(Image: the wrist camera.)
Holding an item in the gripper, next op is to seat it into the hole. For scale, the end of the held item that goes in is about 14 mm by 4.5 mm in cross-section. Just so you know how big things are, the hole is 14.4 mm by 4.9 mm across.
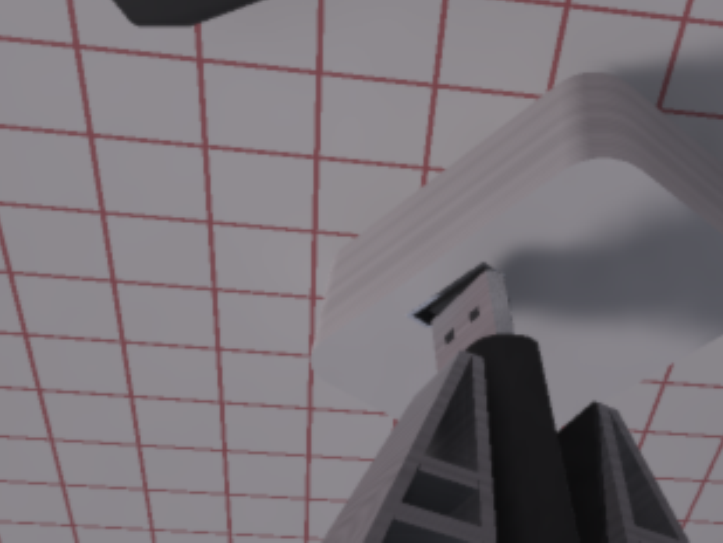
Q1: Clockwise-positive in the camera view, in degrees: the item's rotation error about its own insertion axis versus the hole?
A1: -12°

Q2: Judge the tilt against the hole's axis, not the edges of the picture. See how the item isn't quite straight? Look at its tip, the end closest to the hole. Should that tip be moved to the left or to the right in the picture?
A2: Right

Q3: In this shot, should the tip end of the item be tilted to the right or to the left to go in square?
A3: It should be tilted to the right.

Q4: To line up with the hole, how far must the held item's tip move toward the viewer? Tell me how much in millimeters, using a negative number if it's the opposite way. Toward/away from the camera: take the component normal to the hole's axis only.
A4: -3

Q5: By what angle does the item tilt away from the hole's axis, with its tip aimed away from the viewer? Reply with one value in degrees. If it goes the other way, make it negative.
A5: -11

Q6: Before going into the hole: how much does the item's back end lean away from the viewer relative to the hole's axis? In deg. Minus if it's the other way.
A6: 11

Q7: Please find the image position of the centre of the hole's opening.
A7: (459, 299)

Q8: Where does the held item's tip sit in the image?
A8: (471, 296)

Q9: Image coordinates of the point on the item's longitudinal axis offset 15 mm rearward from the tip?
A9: (489, 410)

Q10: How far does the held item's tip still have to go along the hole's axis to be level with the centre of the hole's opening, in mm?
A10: 2 mm

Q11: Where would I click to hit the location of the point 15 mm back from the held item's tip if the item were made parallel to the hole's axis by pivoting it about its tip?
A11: (465, 401)

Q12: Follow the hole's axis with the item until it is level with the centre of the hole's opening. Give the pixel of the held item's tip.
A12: (472, 285)
